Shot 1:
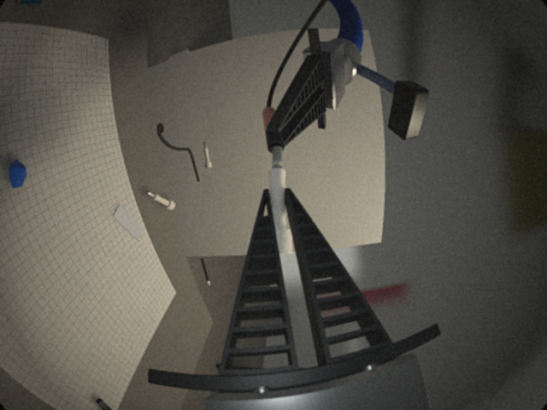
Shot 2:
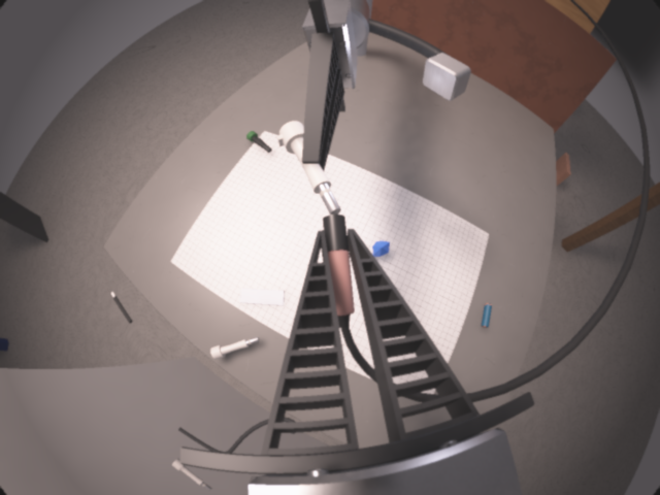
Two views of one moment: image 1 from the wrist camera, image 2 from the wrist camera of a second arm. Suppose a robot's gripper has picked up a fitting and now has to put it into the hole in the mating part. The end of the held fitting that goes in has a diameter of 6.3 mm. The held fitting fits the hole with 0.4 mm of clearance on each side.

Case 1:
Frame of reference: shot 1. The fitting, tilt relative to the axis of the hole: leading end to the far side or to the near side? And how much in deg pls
near side, 19°
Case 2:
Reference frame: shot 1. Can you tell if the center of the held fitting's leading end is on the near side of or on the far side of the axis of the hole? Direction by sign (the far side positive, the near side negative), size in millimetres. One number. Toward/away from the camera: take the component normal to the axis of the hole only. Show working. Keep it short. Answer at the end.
Shot 1: leading end at (277, 148), hole at (275, 147)
Shot 2: leading end at (335, 212), hole at (333, 218)
Let g be the gap along the axis, d the offset away from shot 1's camera, and s the offset to the right in shot 1
s ≈ 0.5 mm
In shot 1 it looks 0.8 mm out along the axis: 0.64 g + 0.77 d = 0.8
In shot 2 it looks 2.8 mm out along the axis: 0.95 g + 0.03 d + 0.32 s = 2.8
Solving: g = 2.8 mm, d = -1.3 mm
So: -1.3
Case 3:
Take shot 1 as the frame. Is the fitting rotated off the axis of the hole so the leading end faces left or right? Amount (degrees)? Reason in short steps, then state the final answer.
Leading end at (277, 148)
50 mm back along its center line: (277, 225)
If it were straight, that would be at (289, 212)
The difference has a component of 14.8 px left
At about 1.87 px/mm, that's 14.8 / 1.87 = 7.9 mm
Its back end leans asin(7.9 / 50) = 9° that way, so its leading end points right
So: right, 9°
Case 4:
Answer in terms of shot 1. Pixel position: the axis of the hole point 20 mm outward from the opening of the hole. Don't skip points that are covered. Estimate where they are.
(279, 168)
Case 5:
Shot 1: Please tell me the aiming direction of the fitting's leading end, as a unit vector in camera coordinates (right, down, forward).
[0.00, -0.97, 0.26]
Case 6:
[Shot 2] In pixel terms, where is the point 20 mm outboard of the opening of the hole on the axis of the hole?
(330, 182)
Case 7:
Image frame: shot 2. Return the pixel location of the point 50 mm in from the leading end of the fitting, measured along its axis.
(300, 147)
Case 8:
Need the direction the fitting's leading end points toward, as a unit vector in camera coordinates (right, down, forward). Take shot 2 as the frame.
[0.41, 0.85, -0.33]
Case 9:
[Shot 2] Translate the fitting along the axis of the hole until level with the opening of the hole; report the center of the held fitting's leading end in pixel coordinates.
(336, 217)
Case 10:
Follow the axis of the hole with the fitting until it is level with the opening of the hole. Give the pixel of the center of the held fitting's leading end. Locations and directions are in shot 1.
(276, 145)
